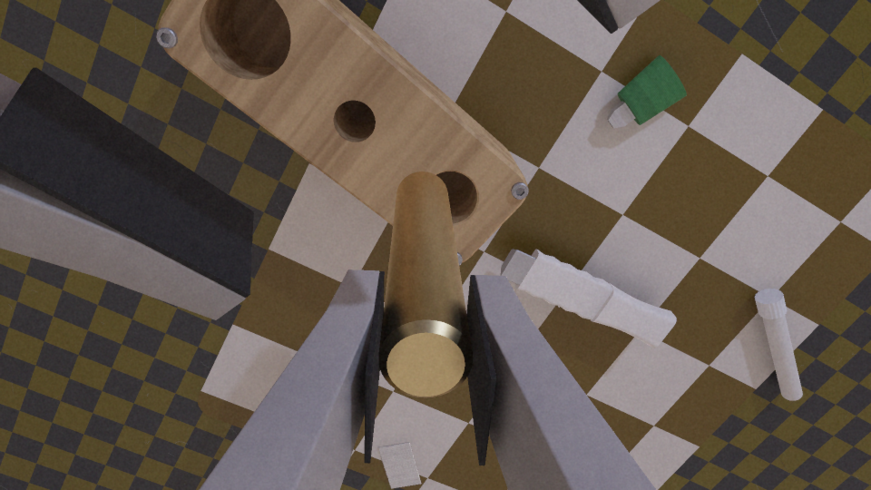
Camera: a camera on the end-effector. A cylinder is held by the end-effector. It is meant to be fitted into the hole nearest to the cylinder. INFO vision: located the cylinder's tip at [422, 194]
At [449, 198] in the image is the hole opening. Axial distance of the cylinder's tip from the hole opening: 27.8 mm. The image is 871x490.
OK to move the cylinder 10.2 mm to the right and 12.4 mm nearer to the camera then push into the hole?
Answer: No. That move goes the wrong way. Shift the cylinder 10.2 mm to the right and 12.4 mm further from the camera. Then push it straight in.
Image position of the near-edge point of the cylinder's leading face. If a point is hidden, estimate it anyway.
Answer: [420, 174]
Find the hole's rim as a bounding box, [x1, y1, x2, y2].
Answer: [421, 171, 477, 224]
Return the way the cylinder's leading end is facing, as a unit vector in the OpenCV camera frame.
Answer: [-0.03, -0.41, 0.91]
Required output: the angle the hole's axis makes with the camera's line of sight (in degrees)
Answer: 20°
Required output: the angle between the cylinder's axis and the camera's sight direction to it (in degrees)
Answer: 19°
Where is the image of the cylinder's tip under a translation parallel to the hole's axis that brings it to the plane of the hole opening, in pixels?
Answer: [421, 172]
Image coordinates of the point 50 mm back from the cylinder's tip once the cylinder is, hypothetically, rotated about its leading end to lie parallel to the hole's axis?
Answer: [423, 256]
